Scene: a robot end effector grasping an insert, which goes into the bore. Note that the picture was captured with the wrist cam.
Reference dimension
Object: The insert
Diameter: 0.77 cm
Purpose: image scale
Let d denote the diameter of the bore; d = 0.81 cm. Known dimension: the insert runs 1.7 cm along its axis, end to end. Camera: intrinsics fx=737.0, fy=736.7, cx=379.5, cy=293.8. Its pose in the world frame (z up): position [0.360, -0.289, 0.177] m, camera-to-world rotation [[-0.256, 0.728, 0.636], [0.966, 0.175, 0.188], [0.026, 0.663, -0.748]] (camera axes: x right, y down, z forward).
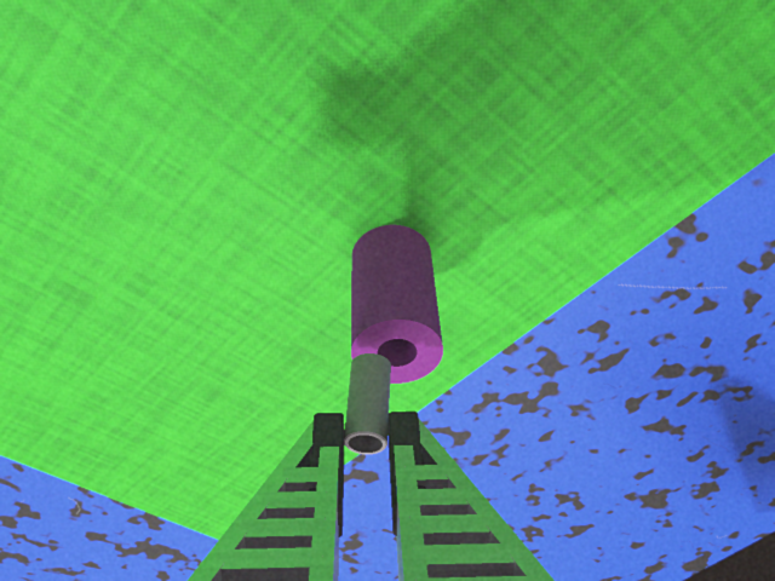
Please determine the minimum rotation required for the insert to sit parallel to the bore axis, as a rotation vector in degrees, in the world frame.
[-3, -7, 0]
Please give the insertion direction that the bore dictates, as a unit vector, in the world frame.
[0.00, 0.00, -1.00]
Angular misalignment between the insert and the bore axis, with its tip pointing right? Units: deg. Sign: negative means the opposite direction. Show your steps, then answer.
Tip at [371, 365]
10 mm back along its center line: [367, 409]
If it were straight, that would be at [371, 406]
The difference has a component of 4.3 px left
At about 5.49 px/mm, that's 4.3 / 5.49 = 0.8 mm
Its rear end leans asin(0.8 / 10) = 5° that way, so its tip points right
Answer: +5
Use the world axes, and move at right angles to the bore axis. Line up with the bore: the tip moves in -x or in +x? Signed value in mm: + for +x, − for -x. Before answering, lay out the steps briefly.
Move right ≈ 5.3 mm, along [-0.29, 0.96, 0.00]
Move away from the camera ≈ 4.0 mm, along [0.96, 0.29, 0.00]
x: 5.3 × -0.29 + 4.0 × 0.96 = 2.3 mm
Answer: +2.3
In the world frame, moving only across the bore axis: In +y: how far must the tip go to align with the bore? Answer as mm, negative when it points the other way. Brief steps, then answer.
Move right ≈ 5.3 mm, along [-0.29, 0.96, 0.00]
Move away from the camera ≈ 4.0 mm, along [0.96, 0.29, 0.00]
y: 5.3 × 0.96 + 4.0 × 0.29 = 6.2 mm
Answer: +6.2
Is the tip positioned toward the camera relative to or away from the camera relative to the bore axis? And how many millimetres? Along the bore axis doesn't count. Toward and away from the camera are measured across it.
4.0 mm toward
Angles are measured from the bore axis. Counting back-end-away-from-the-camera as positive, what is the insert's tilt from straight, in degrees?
6 degrees
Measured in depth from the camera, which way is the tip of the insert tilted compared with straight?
Toward the camera
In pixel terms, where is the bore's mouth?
[397, 352]
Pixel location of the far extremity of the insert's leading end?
[371, 377]
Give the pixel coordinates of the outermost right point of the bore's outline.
[417, 352]
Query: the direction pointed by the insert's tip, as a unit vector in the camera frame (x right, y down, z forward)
[0.05, -0.74, 0.67]
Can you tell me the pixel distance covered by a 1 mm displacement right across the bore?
4.9
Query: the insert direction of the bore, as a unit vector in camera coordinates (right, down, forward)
[-0.03, -0.66, 0.75]
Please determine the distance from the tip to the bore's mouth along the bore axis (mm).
6.9
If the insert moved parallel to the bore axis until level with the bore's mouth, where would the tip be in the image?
[370, 340]
